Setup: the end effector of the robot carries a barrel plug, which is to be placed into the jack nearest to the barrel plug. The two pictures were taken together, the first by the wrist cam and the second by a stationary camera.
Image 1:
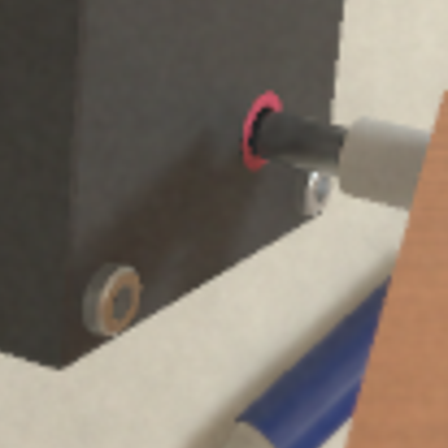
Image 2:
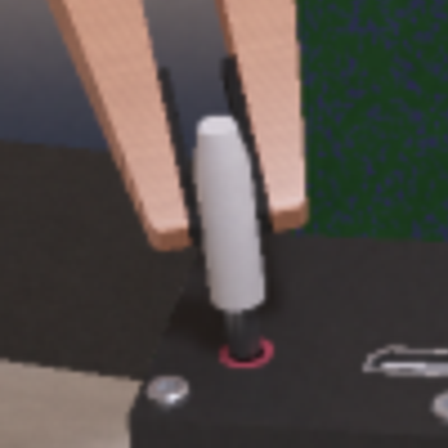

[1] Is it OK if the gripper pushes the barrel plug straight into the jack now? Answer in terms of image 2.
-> Yes. It's lined up and straight, so guide it straight in.
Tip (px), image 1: [263, 132]
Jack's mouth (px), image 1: [261, 131]
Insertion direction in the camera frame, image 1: [-0.93, -0.23, 0.28]
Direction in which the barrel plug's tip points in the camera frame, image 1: [-0.93, -0.23, 0.29]
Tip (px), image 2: [245, 351]
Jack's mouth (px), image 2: [246, 352]
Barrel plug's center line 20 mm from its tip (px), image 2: [232, 248]
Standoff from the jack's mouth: 0.2 mm
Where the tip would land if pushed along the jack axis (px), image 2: [245, 352]
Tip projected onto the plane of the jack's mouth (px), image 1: [261, 132]
